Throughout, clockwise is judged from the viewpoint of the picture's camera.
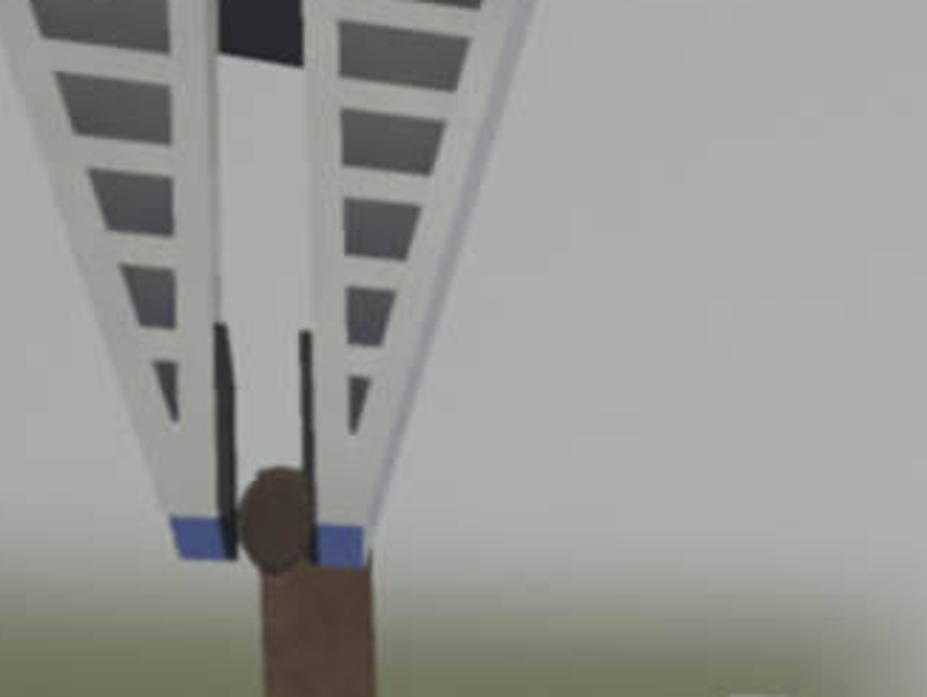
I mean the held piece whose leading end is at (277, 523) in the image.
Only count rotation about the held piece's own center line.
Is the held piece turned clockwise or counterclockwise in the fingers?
Clockwise
